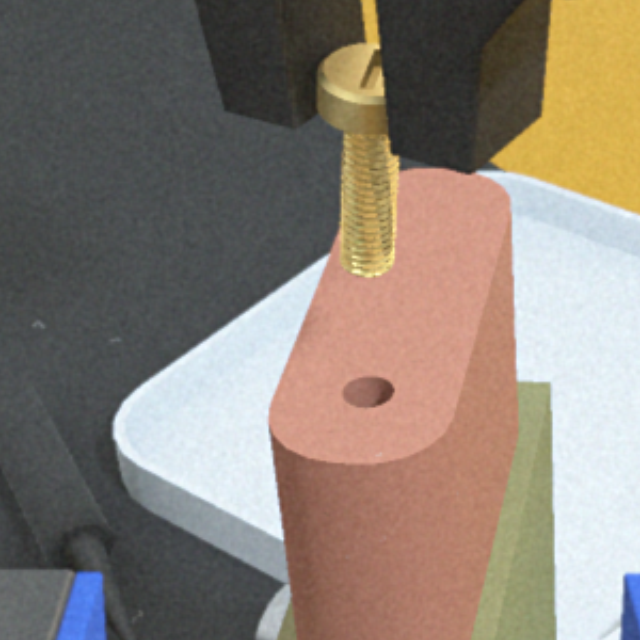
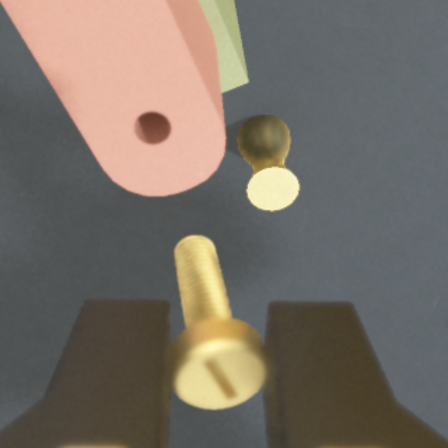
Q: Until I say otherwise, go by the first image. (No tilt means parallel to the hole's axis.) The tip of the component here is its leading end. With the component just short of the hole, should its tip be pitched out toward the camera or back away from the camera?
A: Out toward the camera
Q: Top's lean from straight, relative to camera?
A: 4° toward the camera.
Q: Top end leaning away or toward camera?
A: toward
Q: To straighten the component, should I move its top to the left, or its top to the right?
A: Top to the left
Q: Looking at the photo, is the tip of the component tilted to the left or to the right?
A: To the left.
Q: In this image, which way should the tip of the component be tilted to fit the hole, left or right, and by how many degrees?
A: Right, 6 degrees
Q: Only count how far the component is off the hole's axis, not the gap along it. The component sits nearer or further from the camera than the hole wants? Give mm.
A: Nearer, 9 mm.
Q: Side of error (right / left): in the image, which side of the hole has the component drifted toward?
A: Right
